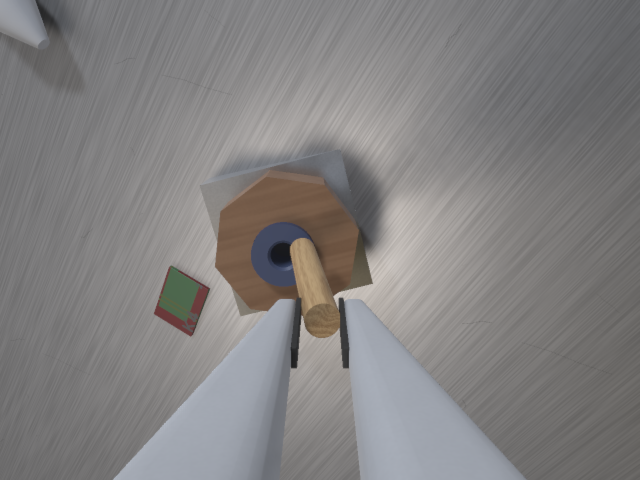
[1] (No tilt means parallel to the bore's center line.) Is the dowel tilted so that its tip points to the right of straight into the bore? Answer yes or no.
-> no

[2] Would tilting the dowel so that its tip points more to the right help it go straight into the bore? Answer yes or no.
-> yes

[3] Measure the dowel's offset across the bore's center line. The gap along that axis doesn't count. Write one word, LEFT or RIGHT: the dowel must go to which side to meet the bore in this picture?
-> LEFT

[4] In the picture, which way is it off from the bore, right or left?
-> right

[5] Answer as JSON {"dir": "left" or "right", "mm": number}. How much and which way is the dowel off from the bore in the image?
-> {"dir": "right", "mm": 7.1}

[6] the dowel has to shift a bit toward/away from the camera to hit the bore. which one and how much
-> away, 5.1 mm
